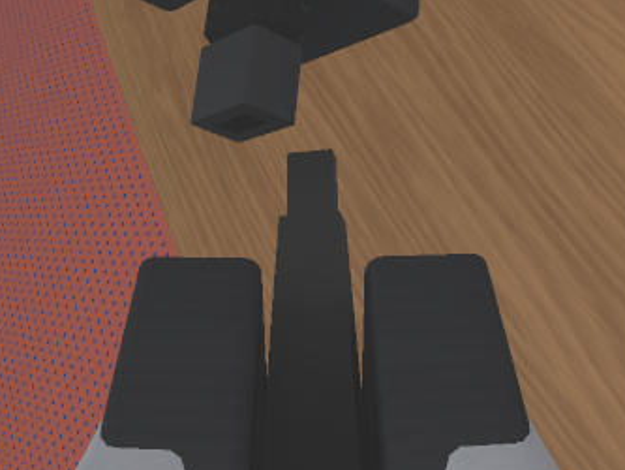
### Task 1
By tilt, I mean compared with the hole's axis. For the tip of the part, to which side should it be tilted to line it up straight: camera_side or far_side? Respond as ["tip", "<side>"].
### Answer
["tip", "camera_side"]
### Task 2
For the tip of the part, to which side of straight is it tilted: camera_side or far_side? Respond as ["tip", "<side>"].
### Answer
["tip", "far_side"]
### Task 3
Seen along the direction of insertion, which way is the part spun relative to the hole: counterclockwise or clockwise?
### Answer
It's spun clockwise.
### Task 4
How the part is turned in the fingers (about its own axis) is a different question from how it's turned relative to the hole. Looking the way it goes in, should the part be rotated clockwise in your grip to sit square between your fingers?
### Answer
Yes
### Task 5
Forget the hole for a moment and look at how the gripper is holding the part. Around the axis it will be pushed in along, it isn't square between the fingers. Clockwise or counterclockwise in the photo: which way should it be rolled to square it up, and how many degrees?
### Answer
clockwise, 11.7 degrees
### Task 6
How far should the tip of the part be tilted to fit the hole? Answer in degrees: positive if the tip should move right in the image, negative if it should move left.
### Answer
+5.1°
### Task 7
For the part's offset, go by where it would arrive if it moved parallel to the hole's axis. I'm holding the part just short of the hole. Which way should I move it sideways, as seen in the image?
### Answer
Left.
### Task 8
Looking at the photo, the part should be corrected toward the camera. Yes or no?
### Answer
Yes
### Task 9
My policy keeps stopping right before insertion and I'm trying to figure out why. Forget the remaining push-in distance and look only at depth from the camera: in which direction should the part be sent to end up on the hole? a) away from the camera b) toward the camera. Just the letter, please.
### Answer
b
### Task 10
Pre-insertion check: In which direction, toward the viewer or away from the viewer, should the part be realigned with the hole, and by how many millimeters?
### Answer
Toward the viewer, 4.5 mm
